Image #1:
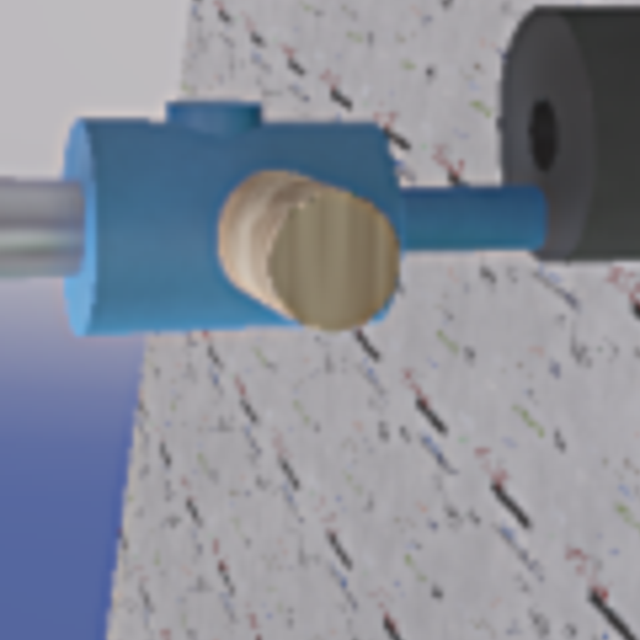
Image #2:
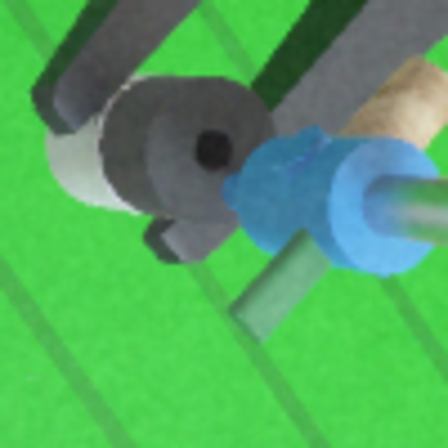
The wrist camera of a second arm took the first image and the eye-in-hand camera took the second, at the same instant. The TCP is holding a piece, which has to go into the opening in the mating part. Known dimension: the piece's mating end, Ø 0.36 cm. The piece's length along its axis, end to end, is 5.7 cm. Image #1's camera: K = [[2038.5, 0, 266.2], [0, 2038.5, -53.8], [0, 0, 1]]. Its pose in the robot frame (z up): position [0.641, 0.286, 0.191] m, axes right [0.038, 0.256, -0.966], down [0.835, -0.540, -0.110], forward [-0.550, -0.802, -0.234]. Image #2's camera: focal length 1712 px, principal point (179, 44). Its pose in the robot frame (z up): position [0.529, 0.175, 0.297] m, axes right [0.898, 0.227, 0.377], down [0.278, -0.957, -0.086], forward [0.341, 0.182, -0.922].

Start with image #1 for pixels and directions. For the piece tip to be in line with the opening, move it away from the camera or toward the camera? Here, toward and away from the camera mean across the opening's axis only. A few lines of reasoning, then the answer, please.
Image #1: leading end at (535, 217), opening at (543, 134)
Image #2: leading end at (237, 190), opening at (213, 150)
Let g be the gap along the axis, d the offset away from image #1's camera, and s the offset downward in image #1
s ≈ 4.4 mm
In image #1 it looks 0.6 mm out along the axis: 0.93 g + 0.37 d - 0.01 s = 0.6
In image #2 it looks 3.6 mm across the axis (down is positive): 0.81 d + 0.59 s = 3.6
Solving: g = 0.2 mm, d = 1.2 mm
Answer: toward
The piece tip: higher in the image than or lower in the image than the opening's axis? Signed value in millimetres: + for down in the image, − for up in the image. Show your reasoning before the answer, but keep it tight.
Leading end at (535, 217), opening at (543, 134)
Gap along the axis ≈ 0.2 mm
Pushed straight in, it lands at (538, 217)
Its miss has a component of 82.4 px down in the image
Scale that way ≈ 18.57 px/mm
Offset = 82.4 / 18.57 = 4.4 mm
Answer: 4.4
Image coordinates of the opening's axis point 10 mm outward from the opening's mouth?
(366, 138)
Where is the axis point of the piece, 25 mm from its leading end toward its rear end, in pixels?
(80, 226)
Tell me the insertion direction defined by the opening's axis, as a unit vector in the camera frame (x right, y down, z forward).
[0.97, 0.00, 0.25]
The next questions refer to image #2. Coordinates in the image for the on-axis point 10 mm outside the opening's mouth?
(266, 155)
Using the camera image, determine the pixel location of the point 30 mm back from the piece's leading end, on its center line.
(422, 209)
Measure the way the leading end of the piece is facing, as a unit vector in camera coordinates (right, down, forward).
[-0.45, 0.03, 0.89]
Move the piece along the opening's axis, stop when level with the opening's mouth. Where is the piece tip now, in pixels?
(236, 190)
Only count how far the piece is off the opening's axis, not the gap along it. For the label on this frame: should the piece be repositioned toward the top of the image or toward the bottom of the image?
Top
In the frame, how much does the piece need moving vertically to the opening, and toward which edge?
3.5 mm, toward the top edge
